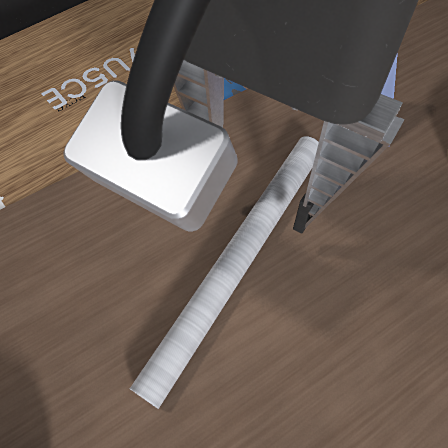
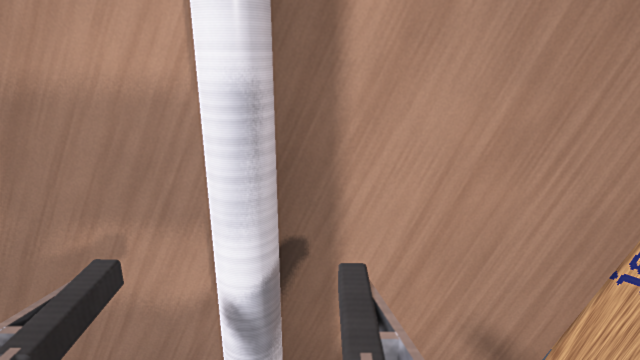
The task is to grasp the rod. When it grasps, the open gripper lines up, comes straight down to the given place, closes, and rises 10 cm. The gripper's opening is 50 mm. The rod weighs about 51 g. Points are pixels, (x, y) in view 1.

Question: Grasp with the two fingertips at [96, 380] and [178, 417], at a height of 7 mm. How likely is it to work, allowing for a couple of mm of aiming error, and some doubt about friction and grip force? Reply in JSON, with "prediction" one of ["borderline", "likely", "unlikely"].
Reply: {"prediction": "borderline"}
